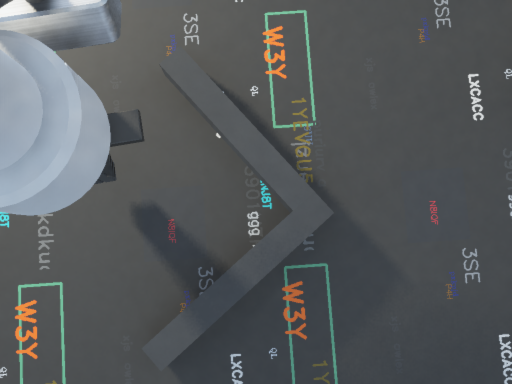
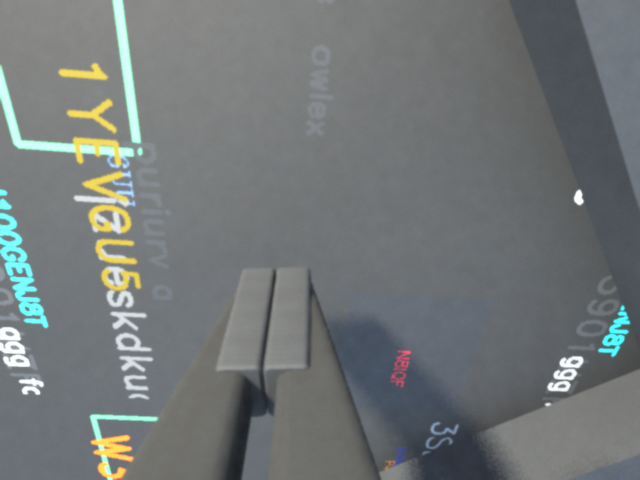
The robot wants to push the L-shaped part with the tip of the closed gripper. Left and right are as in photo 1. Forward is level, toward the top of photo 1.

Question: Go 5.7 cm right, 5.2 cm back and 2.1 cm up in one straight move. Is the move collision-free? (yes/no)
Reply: yes
